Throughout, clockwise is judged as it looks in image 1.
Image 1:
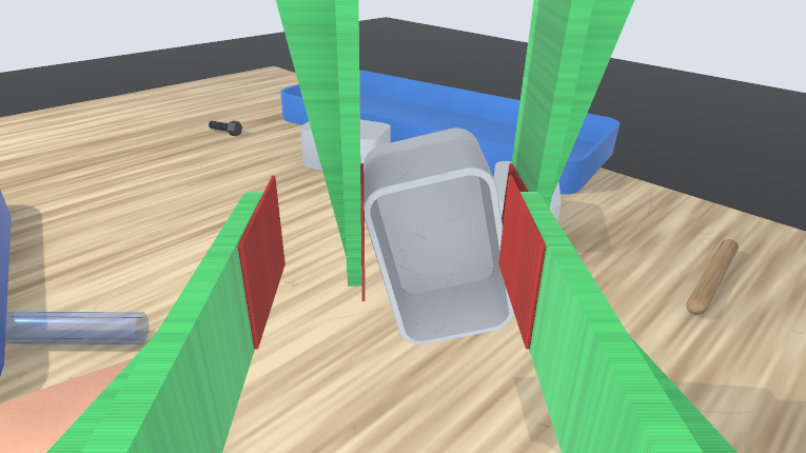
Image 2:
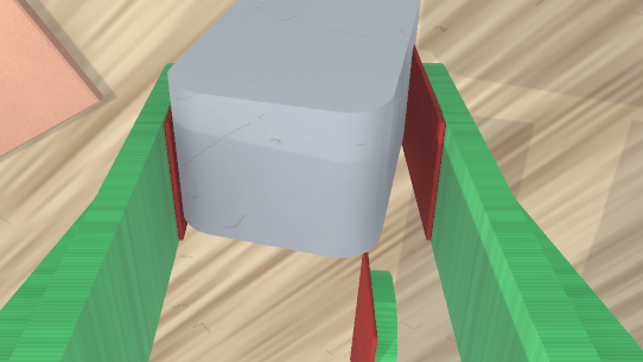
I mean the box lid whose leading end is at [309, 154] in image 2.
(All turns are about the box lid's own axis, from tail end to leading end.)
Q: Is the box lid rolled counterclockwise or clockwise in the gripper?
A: Counterclockwise

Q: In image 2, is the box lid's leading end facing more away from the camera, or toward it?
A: Away

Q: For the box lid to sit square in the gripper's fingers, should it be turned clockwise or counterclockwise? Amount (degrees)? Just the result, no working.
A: Clockwise, 14°
